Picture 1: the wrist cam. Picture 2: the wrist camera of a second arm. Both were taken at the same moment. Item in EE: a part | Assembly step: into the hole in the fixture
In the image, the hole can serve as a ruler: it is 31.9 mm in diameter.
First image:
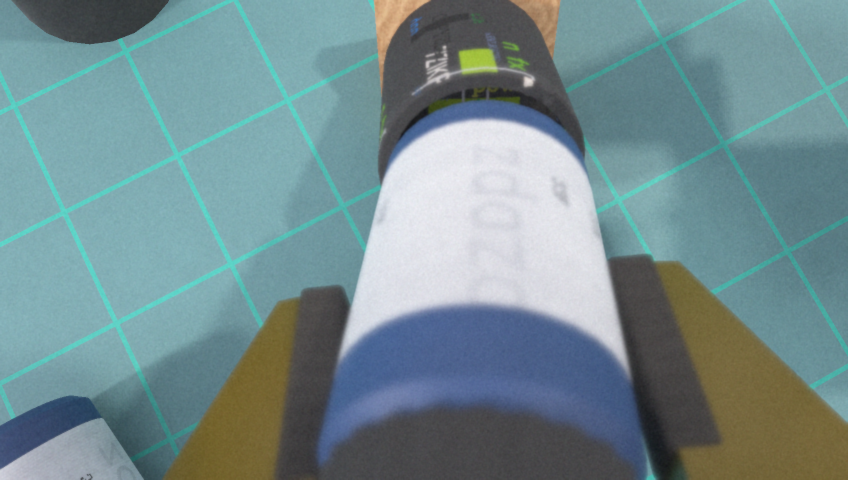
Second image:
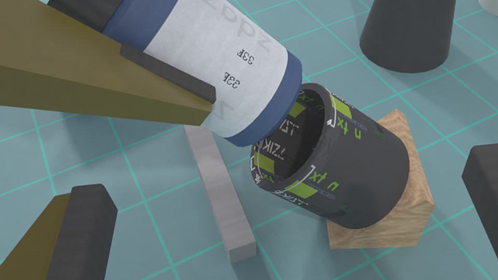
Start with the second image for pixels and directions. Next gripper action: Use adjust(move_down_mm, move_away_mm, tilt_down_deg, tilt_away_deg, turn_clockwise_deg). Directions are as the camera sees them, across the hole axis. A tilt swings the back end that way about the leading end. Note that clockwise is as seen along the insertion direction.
adjust(5.2, 2.8, 5, -5, 0)
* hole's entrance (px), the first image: [481, 169]
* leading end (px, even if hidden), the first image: [484, 184]
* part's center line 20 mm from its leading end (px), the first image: [482, 273]
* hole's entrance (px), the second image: [286, 134]
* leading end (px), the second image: [269, 104]
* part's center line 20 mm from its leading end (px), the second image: [215, 65]
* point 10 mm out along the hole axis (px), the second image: [262, 121]
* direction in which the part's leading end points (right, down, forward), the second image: [0.76, 0.50, 0.42]
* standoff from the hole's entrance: 12.3 mm
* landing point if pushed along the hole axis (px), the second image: [299, 122]
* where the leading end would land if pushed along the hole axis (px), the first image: [477, 141]
